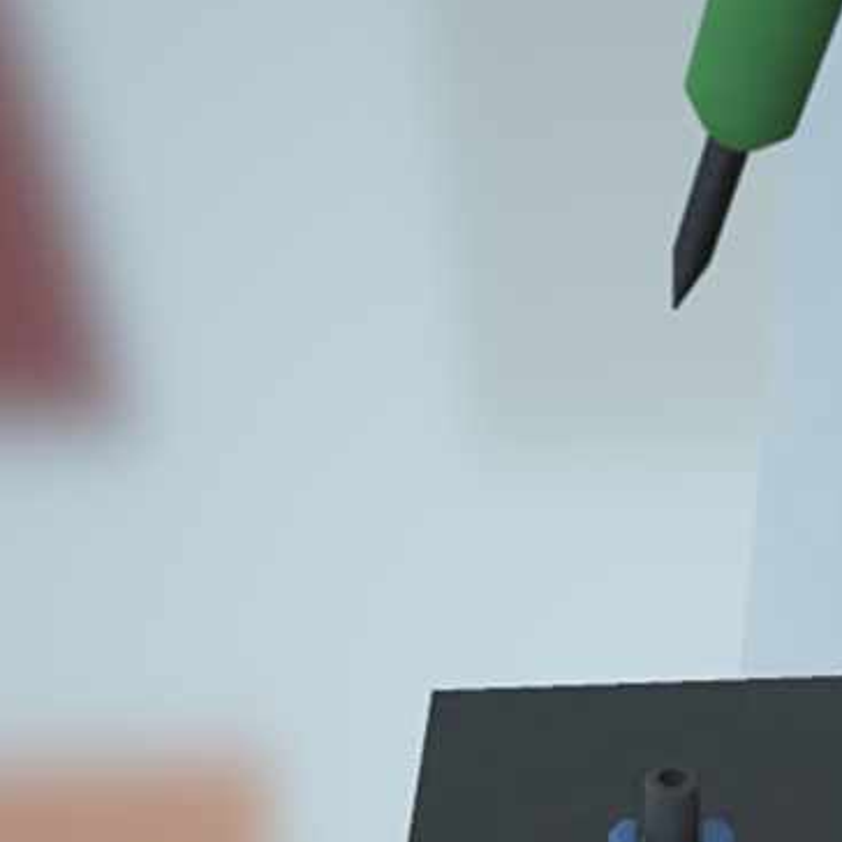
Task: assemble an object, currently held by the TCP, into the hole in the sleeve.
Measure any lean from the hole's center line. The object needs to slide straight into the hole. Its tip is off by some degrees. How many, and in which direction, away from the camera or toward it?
24.4 degrees, away from the camera.
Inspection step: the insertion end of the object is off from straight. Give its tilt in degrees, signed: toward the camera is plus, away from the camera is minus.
-24.4°
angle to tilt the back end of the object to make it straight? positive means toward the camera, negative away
-24.4°
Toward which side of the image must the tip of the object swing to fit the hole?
Right
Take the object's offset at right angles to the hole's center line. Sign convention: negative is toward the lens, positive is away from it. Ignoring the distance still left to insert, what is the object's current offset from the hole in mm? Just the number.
-2.6
